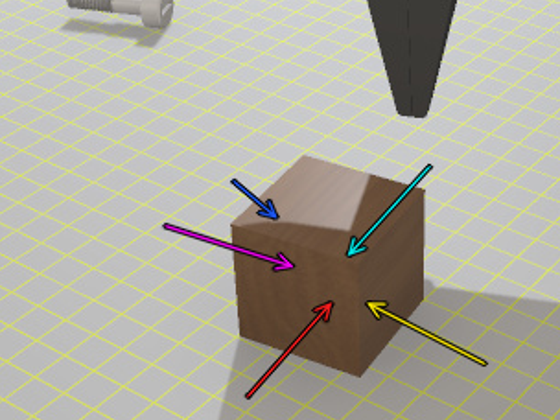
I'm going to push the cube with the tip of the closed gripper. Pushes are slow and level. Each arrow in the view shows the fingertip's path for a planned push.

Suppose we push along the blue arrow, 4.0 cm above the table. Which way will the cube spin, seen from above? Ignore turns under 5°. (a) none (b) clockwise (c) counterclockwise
c
